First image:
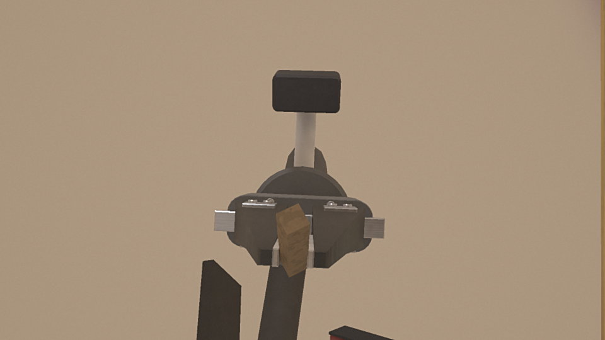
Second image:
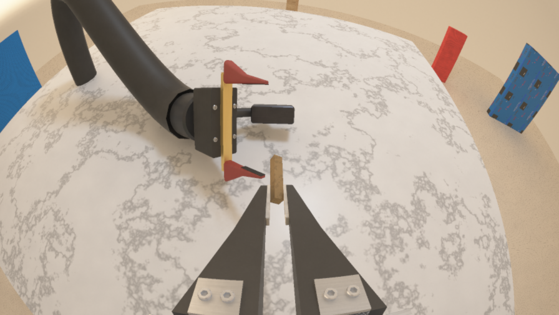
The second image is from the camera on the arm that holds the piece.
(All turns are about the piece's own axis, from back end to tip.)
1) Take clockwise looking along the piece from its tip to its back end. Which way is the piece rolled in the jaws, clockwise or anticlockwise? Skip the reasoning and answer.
anticlockwise
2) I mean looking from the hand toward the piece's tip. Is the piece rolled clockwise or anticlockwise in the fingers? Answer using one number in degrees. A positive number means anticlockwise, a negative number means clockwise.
-30
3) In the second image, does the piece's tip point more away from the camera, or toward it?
away
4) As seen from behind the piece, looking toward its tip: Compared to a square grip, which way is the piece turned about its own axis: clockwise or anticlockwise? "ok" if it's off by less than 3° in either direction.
clockwise
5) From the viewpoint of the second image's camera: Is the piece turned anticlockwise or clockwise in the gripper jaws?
clockwise
